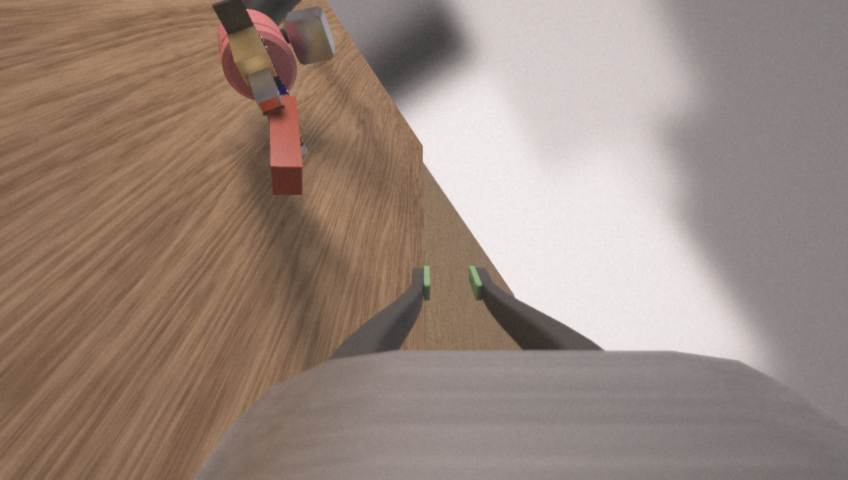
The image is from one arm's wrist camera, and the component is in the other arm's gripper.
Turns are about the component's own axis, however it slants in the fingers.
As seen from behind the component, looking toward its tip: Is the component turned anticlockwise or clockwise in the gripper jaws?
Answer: anticlockwise
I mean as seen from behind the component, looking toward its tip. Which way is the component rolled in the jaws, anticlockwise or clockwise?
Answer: anticlockwise
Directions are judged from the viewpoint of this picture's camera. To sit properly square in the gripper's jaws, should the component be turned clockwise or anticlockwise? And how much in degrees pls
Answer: anticlockwise, 23°
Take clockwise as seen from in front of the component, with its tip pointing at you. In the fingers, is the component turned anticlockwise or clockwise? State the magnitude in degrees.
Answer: clockwise, 23°
